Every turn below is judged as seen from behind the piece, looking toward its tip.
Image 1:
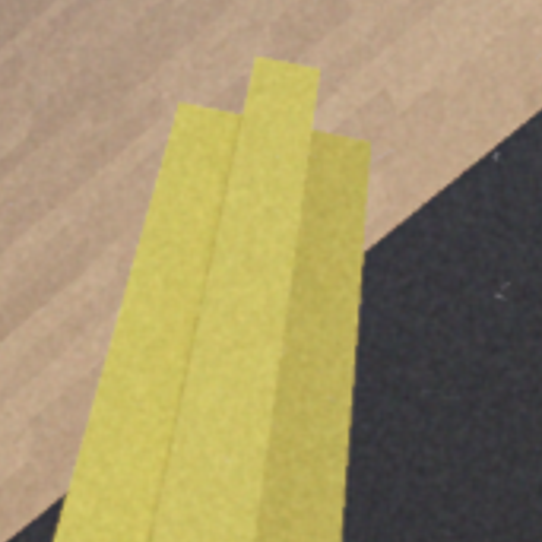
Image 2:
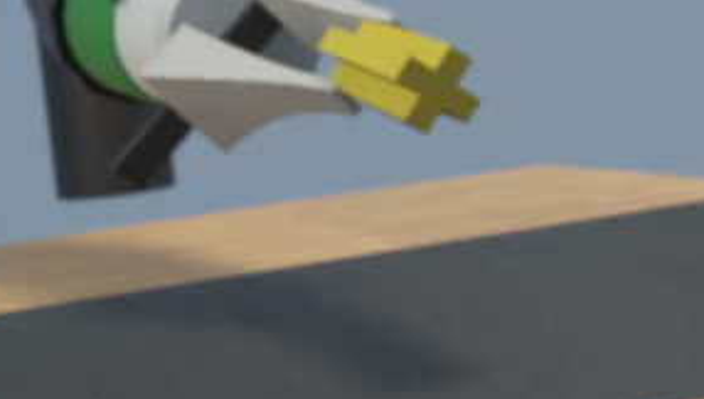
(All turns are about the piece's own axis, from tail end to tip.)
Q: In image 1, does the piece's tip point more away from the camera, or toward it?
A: away
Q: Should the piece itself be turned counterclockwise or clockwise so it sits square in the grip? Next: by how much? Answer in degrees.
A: 10.0° counterclockwise
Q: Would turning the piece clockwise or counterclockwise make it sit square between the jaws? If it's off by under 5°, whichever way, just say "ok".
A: counterclockwise
